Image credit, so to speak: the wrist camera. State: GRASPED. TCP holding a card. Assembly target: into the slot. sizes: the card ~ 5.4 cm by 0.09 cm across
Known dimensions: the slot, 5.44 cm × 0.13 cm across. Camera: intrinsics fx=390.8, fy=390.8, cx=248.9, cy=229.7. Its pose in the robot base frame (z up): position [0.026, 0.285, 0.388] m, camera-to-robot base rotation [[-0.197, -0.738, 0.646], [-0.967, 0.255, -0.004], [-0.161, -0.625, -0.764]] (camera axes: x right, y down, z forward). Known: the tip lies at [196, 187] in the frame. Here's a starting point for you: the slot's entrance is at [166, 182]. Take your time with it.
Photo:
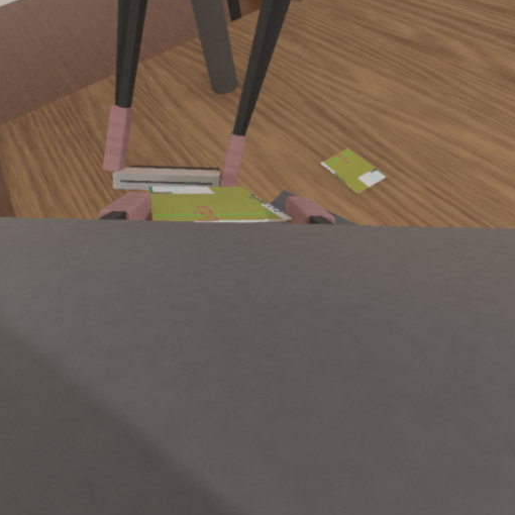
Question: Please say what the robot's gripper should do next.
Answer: Swing the card's back end 11° left, pivoting on its tip. Move the card 18.0 mm left and 2.0 mm up in the image. Then guide it straight in.
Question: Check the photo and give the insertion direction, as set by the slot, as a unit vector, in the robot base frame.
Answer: [0.82, 0.00, -0.57]
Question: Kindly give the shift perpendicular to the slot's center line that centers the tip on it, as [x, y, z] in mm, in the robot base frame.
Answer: [3.6, 16.9, 5.2]
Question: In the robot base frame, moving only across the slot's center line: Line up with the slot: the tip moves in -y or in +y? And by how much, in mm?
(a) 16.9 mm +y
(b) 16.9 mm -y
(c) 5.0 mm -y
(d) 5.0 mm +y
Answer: a
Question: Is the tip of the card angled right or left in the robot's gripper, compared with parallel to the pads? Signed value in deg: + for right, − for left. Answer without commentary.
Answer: -11
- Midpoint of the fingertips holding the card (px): [219, 211]
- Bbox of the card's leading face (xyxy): [151, 186, 239, 188]
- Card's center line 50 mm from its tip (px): [210, 203]
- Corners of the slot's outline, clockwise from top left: [121, 180], [210, 182], [210, 184], [121, 182]
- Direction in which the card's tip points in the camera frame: [-0.26, -0.26, 0.93]
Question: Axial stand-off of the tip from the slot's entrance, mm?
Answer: Unclear when looking along the axis: about 0 to 18 mm. A side view would settle it.
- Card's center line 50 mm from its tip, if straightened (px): [189, 202]
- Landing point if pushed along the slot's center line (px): [197, 185]
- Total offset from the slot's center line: 18.1 mm
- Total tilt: 11°
